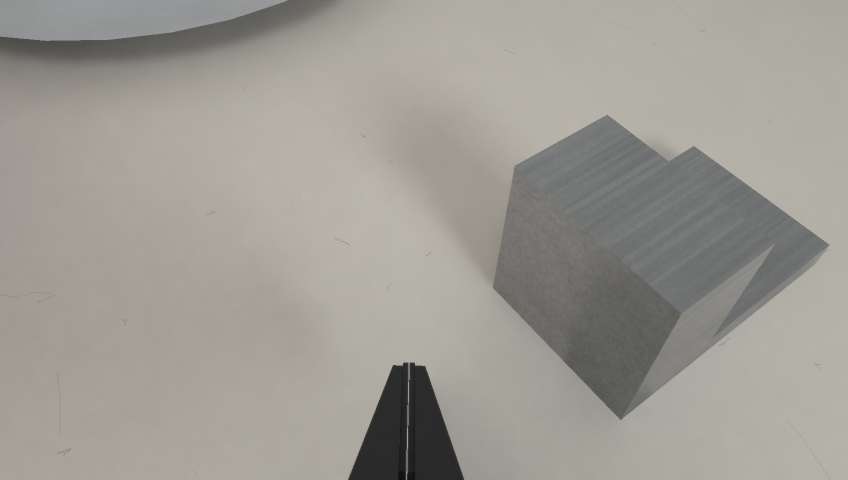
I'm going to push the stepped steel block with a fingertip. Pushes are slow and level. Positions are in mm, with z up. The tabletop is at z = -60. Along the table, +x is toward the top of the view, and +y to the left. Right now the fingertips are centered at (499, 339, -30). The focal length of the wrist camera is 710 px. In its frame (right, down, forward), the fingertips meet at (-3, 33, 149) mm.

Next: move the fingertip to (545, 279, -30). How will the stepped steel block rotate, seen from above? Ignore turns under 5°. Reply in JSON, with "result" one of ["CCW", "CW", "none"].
{"result": "none"}
